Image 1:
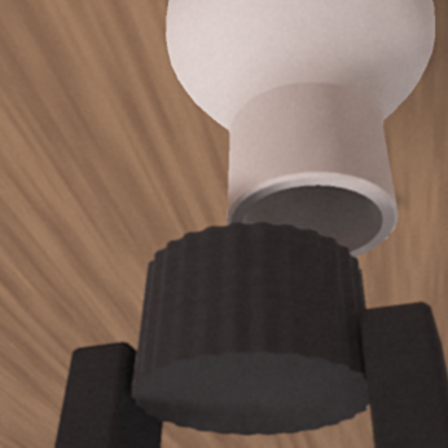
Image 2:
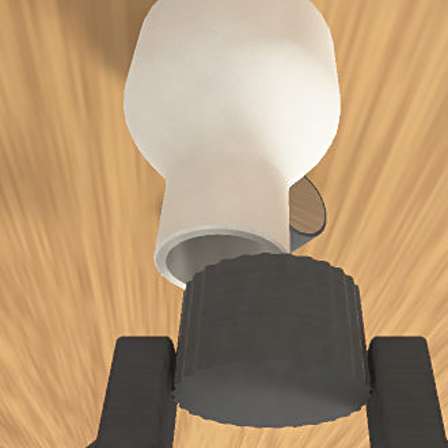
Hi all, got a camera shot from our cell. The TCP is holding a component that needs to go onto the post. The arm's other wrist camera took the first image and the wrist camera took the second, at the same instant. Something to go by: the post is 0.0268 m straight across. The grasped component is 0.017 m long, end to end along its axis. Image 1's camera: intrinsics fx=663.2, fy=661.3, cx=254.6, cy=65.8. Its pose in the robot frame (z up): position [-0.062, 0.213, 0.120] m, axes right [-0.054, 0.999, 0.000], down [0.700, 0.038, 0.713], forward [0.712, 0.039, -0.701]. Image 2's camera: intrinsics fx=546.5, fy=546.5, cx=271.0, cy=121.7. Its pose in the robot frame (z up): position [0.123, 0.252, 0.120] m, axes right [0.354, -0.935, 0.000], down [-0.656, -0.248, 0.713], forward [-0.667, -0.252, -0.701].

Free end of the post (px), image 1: (312, 224)
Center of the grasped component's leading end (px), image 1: (254, 278)
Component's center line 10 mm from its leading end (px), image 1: (254, 344)
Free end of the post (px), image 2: (222, 265)
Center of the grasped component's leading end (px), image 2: (271, 299)
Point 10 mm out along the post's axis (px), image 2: (218, 314)
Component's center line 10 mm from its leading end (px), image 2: (271, 353)
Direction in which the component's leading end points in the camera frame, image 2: [0.00, -0.71, 0.70]
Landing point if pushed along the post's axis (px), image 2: (271, 264)
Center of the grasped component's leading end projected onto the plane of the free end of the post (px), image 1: (254, 236)

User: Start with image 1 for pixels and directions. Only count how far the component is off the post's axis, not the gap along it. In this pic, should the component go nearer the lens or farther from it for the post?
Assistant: Nearer

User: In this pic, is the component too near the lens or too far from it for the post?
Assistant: Too far

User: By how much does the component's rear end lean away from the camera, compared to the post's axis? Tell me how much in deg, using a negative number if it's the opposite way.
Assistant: 0
